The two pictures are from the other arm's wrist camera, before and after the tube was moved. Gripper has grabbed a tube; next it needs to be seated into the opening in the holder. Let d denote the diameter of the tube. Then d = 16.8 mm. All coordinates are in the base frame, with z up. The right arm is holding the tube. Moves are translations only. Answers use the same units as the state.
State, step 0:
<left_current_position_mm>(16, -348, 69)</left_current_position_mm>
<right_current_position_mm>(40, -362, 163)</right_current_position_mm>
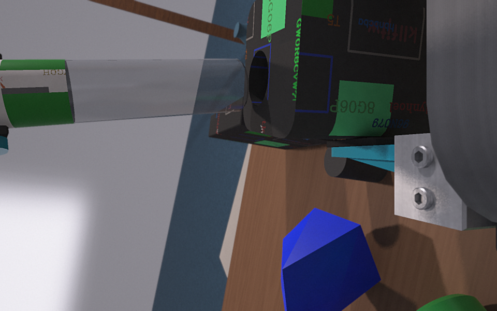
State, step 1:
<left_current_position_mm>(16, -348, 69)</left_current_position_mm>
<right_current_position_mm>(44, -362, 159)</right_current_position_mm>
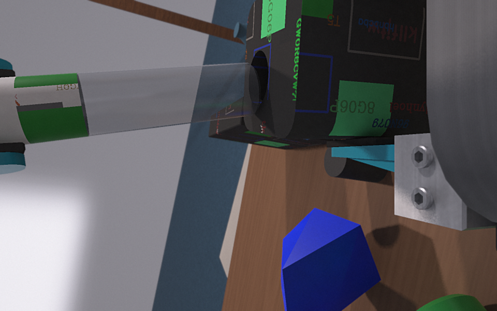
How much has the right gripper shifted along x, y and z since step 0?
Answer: (4, 0, -4)
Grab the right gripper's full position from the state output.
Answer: (44, -362, 159)
